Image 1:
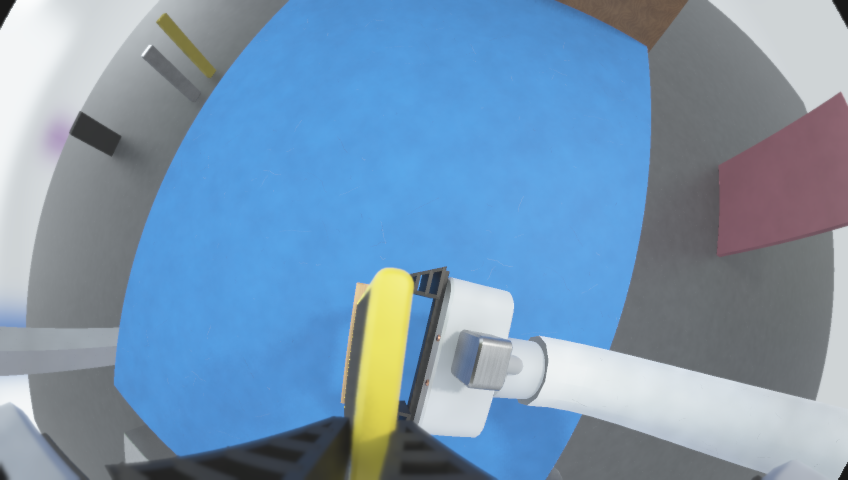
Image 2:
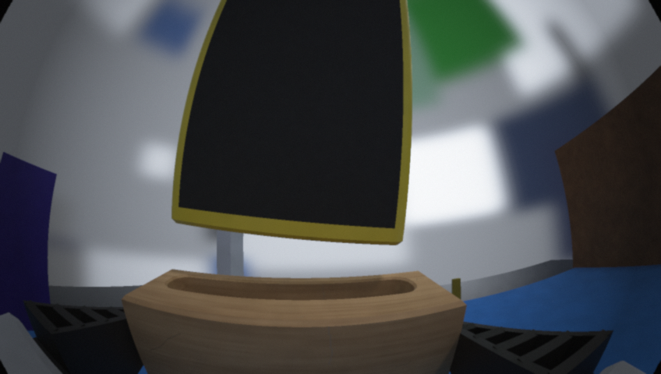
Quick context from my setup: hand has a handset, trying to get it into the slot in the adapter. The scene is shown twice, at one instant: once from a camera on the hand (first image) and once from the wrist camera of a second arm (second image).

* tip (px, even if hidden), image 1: [356, 353]
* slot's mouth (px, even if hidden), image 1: [362, 348]
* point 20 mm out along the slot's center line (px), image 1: [362, 354]
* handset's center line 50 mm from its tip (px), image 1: [359, 367]
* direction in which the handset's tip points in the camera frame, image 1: [-0.25, 0.23, 0.94]
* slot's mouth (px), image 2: [285, 289]
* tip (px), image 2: [281, 235]
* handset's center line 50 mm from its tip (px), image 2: [301, 66]
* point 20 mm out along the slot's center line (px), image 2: [282, 217]
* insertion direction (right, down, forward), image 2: [0.00, 1.00, -0.01]
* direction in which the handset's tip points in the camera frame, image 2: [-0.09, 1.00, 0.00]
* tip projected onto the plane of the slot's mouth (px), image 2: [283, 284]
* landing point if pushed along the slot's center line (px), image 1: [356, 348]
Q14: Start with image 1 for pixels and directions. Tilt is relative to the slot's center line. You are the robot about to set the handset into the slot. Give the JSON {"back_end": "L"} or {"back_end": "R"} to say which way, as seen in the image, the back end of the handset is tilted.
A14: {"back_end": "R"}
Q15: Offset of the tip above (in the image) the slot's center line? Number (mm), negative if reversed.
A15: 0
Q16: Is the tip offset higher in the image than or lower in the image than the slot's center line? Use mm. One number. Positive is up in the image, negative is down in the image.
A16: 0
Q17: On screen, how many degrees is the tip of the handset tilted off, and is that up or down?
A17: 5°, down
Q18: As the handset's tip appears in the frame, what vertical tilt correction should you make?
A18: Tip tilted up
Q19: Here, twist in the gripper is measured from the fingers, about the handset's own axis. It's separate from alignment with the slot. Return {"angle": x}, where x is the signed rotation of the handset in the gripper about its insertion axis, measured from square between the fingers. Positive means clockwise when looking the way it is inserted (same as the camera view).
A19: {"angle": 8}
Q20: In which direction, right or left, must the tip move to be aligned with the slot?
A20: right
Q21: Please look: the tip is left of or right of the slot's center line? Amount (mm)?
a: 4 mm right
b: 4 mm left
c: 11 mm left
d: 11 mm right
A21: b
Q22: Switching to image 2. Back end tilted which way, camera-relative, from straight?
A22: Toward the camera.
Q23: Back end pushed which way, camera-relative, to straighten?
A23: Away from the camera.
